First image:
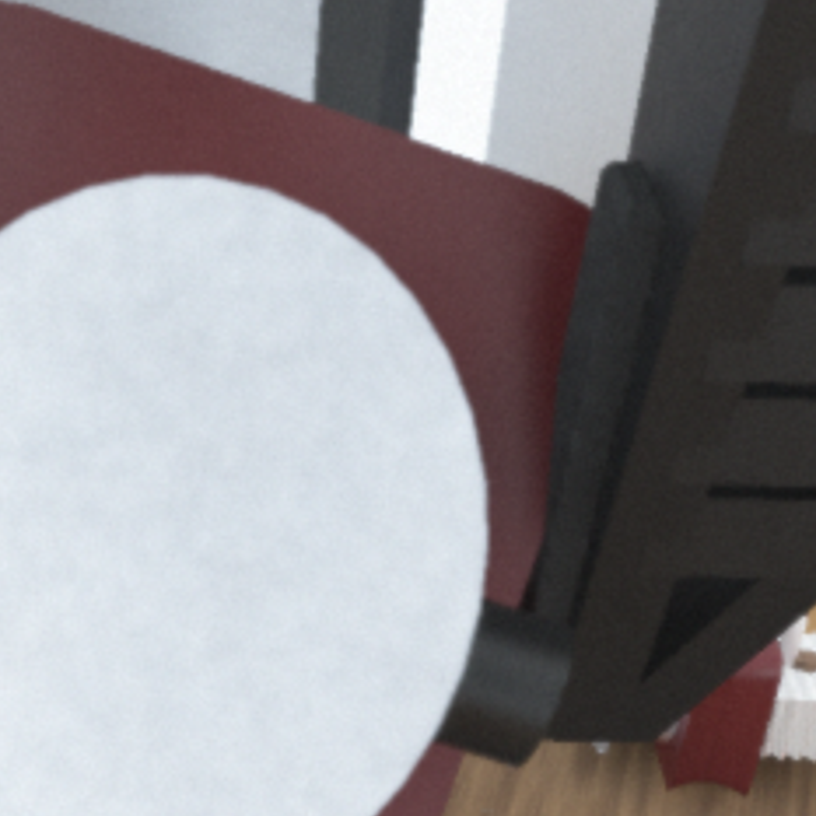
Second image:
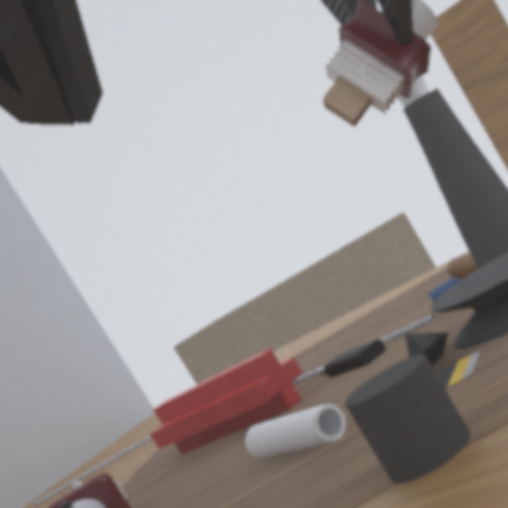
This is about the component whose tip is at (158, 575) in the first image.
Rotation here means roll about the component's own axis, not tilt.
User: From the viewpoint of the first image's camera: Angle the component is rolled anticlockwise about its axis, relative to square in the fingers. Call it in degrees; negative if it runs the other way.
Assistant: -16
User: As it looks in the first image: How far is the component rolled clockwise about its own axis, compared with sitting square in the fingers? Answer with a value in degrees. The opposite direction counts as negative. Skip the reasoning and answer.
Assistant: +16
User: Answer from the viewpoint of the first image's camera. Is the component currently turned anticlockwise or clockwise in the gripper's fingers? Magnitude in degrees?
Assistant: Clockwise, 16 degrees
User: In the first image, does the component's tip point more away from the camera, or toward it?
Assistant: Away
